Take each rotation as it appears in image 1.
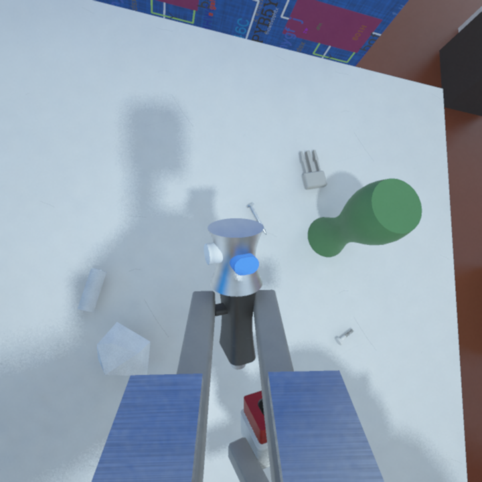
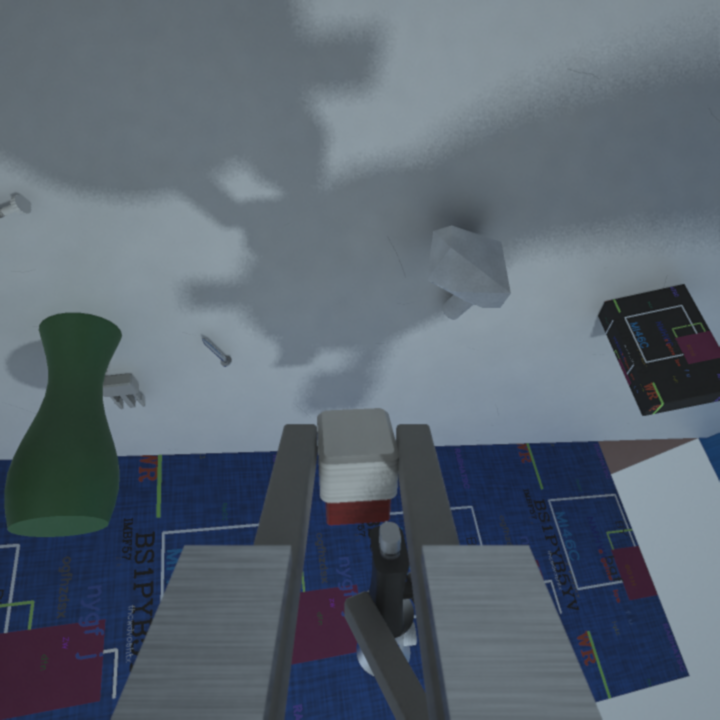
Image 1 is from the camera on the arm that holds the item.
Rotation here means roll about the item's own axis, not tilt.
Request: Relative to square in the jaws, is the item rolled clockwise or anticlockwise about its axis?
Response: Anticlockwise
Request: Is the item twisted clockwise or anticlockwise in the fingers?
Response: Anticlockwise
